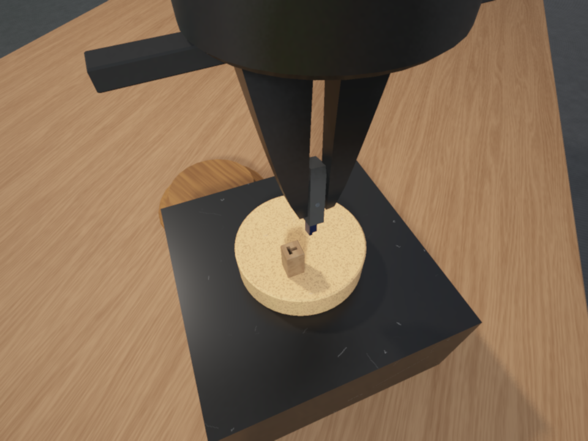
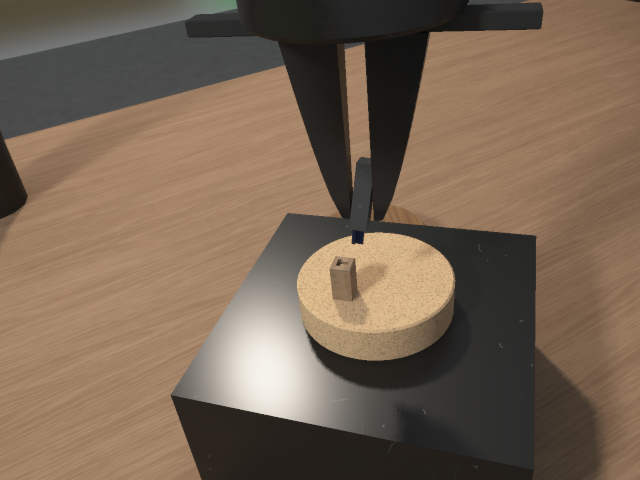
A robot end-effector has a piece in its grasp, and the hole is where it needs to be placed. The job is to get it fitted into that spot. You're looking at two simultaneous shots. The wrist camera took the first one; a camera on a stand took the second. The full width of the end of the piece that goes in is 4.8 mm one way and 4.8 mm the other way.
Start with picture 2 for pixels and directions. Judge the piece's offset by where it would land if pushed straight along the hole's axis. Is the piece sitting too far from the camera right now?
No

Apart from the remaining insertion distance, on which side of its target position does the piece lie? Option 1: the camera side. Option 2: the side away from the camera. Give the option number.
1

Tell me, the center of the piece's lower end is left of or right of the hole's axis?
Right

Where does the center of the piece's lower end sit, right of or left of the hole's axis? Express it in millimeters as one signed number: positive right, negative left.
7

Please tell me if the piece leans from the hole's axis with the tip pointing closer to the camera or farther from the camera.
Closer

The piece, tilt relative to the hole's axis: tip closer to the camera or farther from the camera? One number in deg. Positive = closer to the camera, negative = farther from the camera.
12

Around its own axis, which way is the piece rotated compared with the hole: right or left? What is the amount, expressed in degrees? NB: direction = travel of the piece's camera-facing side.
Hard to tell from this view: somewhere between 5° left and 23° right. A closer look or another angle would help.

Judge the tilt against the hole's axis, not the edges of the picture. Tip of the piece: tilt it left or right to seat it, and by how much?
Right by 10°

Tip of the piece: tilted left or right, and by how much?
Left by 10°
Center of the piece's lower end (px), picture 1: (311, 231)
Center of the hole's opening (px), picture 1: (292, 249)
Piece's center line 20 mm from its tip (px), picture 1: (312, 196)
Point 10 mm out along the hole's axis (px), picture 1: (291, 237)
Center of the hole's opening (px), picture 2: (342, 262)
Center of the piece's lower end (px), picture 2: (357, 242)
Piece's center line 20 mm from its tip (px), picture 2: (362, 199)
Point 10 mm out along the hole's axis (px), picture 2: (340, 245)
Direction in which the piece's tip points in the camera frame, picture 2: [-0.08, 0.92, 0.39]
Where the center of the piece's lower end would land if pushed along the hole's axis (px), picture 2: (359, 269)
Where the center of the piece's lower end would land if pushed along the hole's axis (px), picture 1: (311, 249)

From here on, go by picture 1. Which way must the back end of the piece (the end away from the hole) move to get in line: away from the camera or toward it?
Toward it
